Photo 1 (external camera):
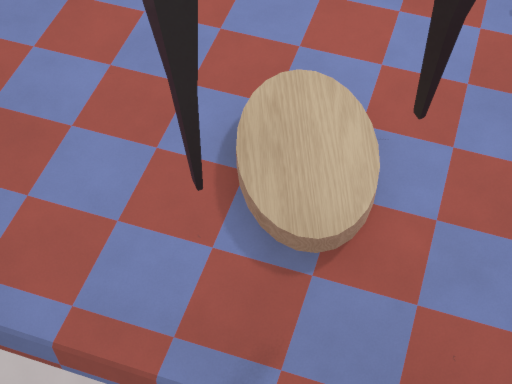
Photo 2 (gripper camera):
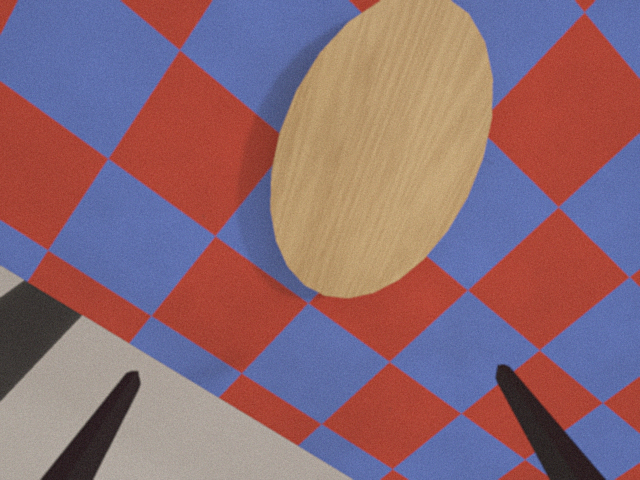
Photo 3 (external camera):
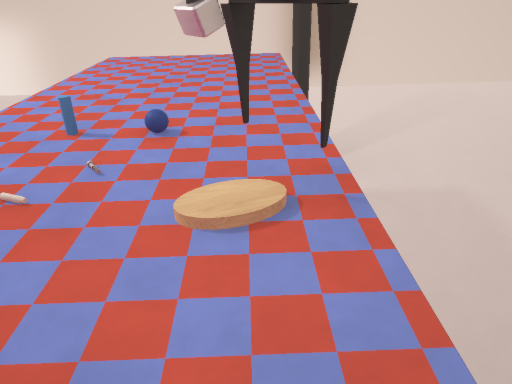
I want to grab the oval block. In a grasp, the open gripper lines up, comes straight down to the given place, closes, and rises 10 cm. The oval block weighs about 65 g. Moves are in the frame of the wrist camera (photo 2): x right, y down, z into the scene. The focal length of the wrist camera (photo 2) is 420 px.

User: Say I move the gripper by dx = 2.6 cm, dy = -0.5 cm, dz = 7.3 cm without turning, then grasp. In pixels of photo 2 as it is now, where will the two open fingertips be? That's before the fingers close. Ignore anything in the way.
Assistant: (260, 315) and (487, 312)

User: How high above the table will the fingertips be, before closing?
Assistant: 0.8 cm

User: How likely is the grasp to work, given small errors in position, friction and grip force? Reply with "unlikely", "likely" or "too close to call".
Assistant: unlikely
